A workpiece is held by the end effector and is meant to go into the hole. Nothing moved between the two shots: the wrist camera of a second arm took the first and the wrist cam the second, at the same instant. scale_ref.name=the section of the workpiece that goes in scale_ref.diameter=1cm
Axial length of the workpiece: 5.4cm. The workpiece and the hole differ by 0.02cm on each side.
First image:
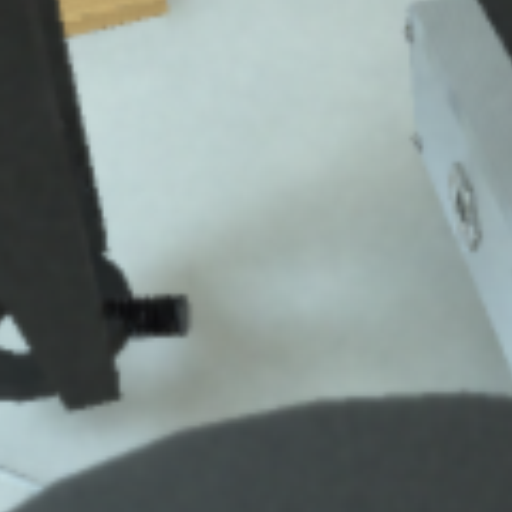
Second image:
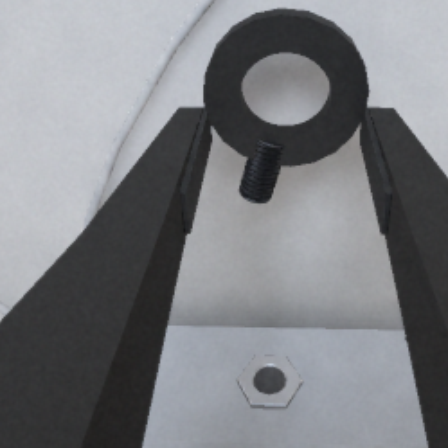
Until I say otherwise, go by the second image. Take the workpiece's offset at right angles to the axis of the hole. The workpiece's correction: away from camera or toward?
Toward the camera.
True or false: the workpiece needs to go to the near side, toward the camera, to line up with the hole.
True
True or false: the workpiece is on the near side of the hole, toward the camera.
False
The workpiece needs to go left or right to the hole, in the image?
Right
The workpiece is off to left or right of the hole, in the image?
Left
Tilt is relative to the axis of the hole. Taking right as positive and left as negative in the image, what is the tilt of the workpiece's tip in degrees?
-15.2°
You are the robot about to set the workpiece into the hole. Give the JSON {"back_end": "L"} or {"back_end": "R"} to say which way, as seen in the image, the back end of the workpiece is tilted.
{"back_end": "R"}
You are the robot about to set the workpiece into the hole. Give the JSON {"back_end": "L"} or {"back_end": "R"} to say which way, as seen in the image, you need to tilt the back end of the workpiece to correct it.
{"back_end": "L"}
